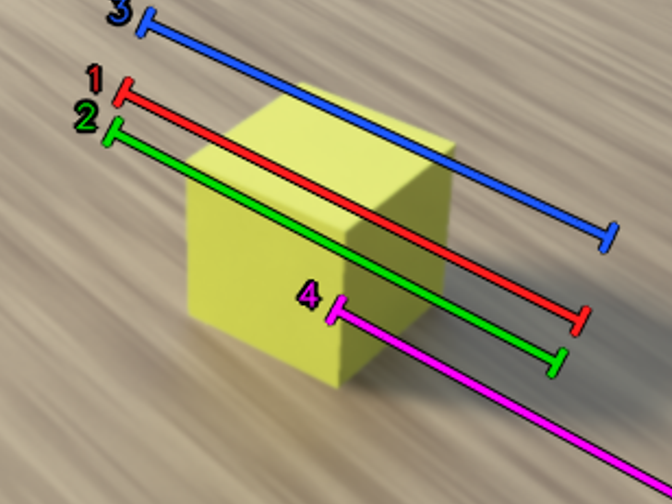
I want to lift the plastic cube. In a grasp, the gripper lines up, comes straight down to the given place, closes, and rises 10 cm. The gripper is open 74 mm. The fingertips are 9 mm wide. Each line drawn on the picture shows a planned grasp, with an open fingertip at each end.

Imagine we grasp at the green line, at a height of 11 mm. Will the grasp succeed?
Yes
